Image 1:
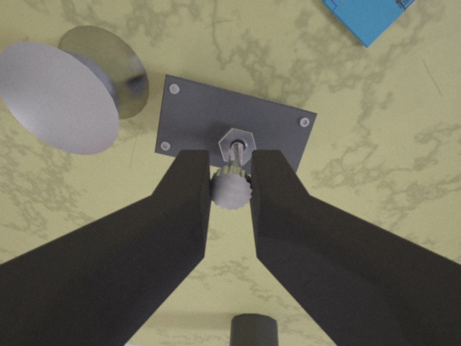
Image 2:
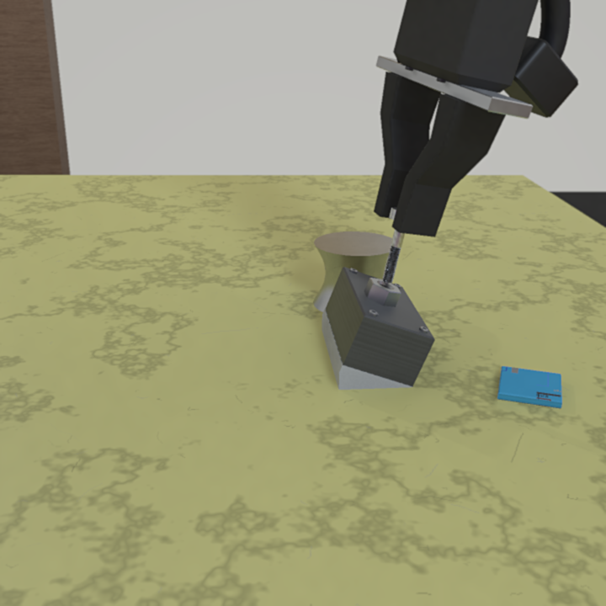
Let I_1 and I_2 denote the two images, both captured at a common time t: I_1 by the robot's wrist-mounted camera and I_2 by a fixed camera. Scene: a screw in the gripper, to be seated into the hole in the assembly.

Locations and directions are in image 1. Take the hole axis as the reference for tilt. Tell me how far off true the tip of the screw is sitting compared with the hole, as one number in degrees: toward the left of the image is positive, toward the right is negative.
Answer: -5°
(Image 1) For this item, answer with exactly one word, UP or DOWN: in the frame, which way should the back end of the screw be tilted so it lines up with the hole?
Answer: UP
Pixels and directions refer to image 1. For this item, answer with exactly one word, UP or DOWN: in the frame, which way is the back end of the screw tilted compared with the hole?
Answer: DOWN
